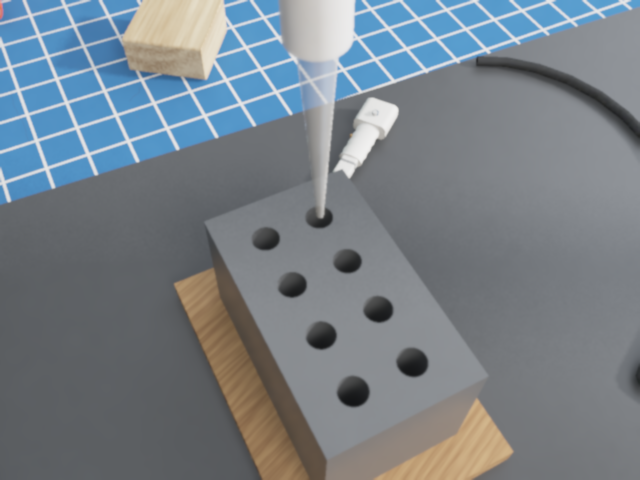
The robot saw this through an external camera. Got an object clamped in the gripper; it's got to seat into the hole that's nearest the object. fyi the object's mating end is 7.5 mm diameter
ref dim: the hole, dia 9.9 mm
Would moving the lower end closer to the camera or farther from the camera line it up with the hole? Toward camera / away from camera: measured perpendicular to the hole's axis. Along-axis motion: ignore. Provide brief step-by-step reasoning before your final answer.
Lower end at (319, 215), hole at (321, 335)
Gap along the axis ≈ 63.2 mm
Pushed straight in, it lands at (316, 339)
Its miss has a component of 4.5 px closer to the camera
Scale that way ≈ 2.91 px/mm
Offset = 4.5 / 2.91 = 1.5 mm
Final answer: farther

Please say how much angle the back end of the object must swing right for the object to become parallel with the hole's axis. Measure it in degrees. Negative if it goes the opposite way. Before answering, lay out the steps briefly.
Lower end at (319, 215)
50 mm back along its center line: (317, 40)
If it were straight, that would be at (324, 35)
The difference has a component of 7.6 px left
At about 5.95 px/mm, that's 7.6 / 5.95 = 1.3 mm
Its back end leans asin(1.3 / 50) = 1° that way, so its lower end points right
Final answer: +1

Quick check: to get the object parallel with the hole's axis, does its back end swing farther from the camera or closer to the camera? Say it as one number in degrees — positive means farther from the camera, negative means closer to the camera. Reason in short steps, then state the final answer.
If it were straight, the object would be seen about 37° from end-on
It's seen about 36° from end-on
Its back end leans 37 - 36 = 1° closer to the camera, so its lower end points farther from the camera
Final answer: +1

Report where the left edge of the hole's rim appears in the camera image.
(305, 334)
